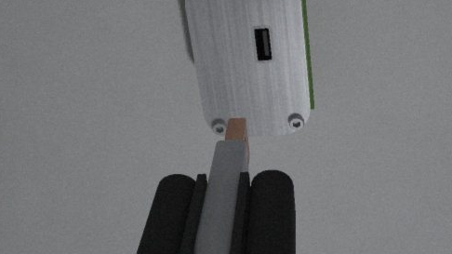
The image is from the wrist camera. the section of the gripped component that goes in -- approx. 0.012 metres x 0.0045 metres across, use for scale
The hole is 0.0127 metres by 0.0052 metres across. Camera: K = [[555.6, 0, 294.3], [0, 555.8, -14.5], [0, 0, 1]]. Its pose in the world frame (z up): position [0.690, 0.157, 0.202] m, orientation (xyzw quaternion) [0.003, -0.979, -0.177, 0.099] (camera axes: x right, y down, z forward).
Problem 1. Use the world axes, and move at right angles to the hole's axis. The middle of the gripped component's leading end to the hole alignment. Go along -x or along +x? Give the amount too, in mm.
-x, 3.0 mm
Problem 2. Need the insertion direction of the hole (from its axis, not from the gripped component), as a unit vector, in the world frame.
[-0.20, -0.02, -0.98]
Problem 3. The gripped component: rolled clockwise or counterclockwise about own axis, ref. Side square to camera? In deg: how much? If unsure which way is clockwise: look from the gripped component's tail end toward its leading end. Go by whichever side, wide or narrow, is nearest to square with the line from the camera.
Counterclockwise, 13 degrees
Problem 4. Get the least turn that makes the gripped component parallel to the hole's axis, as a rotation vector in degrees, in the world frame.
[0, 0, 0]
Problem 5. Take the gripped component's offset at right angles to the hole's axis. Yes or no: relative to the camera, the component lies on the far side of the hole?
No
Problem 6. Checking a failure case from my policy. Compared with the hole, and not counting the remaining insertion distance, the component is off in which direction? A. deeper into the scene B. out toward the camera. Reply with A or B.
B
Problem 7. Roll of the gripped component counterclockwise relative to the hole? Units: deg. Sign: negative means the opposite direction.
-2
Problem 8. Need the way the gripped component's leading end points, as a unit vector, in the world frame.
[-0.20, -0.02, -0.98]
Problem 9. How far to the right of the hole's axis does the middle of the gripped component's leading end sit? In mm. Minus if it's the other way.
-3.3
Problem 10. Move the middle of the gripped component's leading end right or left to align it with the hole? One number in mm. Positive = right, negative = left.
+3.3
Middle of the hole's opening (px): (263, 44)
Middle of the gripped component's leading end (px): (239, 137)
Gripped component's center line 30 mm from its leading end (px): (225, 227)
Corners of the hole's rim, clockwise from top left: (253, 28), (268, 27), (272, 59), (257, 60)
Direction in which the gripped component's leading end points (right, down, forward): [0.00, -0.37, 0.93]
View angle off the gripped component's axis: 37 degrees
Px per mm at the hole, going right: 2.9
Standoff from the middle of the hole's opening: 55.3 mm
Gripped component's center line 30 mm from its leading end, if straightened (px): (225, 227)
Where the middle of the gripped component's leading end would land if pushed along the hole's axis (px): (254, 38)
